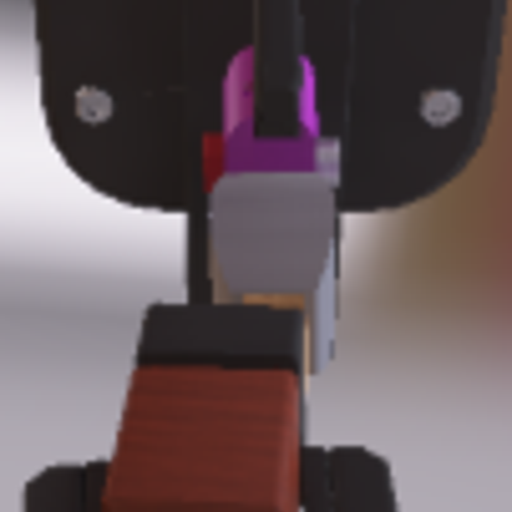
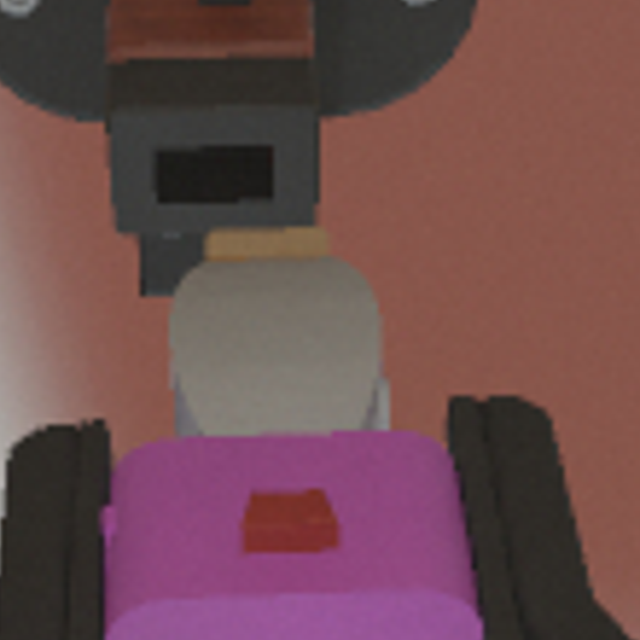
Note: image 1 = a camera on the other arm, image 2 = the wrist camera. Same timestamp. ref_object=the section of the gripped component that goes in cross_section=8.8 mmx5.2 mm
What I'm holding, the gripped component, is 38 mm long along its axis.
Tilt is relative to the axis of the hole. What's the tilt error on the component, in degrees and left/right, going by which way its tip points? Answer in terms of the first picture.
5° right

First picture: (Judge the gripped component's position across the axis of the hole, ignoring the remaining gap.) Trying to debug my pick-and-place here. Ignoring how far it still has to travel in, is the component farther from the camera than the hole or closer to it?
Farther

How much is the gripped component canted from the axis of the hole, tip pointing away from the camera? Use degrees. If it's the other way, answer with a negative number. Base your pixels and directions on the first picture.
-1
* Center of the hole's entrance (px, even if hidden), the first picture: (228,380)
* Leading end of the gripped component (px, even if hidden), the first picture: (274,374)
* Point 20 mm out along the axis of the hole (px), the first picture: (250,239)
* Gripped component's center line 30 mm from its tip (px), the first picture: (271,182)
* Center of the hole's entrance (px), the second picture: (214,175)
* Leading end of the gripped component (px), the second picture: (267,254)
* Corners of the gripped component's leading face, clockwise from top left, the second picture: (213,231), (319,227), (319,276), (216,280)
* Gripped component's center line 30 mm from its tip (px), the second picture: (286,546)
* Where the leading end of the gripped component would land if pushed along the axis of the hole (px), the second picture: (264,206)
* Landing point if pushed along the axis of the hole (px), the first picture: (269,417)
